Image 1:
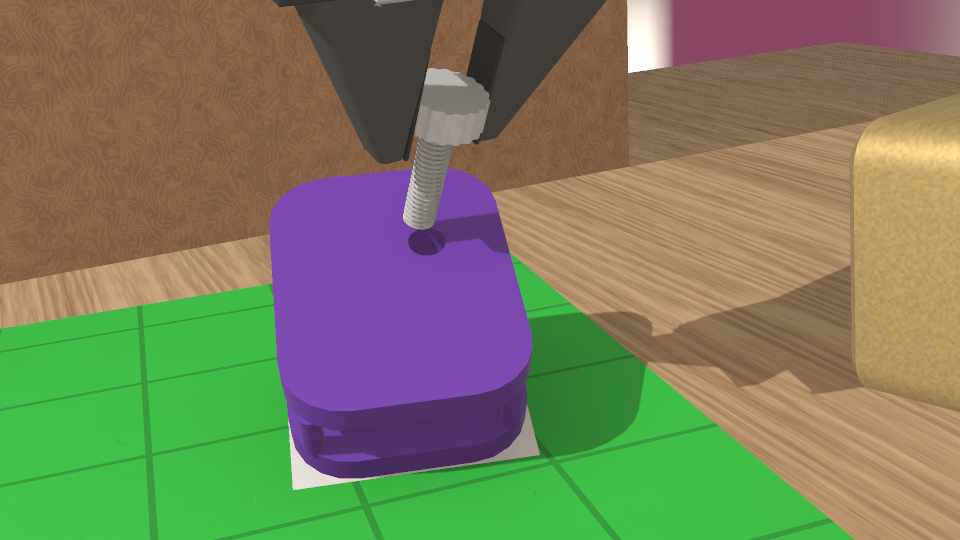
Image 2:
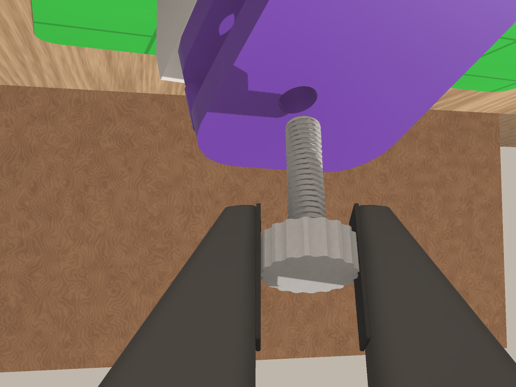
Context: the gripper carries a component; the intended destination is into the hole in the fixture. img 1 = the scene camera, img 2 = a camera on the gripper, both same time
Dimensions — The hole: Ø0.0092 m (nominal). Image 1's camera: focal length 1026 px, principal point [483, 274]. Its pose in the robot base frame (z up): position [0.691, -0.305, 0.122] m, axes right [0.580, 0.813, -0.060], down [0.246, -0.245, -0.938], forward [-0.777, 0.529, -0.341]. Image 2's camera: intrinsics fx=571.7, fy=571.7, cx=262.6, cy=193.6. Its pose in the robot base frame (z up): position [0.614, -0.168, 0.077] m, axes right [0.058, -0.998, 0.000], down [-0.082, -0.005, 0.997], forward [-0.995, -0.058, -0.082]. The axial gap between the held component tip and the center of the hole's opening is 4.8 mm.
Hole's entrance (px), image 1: [426, 241]
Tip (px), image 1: [418, 219]
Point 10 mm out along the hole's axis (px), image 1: [426, 211]
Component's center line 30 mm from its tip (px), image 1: [442, 113]
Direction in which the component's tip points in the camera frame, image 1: [-0.21, 0.75, 0.63]
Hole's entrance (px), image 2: [297, 100]
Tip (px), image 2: [302, 125]
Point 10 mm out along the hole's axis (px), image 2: [309, 135]
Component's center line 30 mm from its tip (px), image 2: [308, 247]
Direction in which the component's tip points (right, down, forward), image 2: [0.00, -0.86, 0.50]
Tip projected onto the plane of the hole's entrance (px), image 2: [297, 109]
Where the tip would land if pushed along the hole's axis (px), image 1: [418, 233]
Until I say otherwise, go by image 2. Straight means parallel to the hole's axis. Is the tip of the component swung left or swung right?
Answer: It's swung right.
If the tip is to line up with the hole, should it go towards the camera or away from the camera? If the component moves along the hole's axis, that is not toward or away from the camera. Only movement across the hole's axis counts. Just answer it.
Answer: Towards
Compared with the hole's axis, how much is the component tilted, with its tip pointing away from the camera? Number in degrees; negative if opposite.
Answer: 4
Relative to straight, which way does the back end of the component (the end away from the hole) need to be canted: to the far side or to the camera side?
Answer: Far side
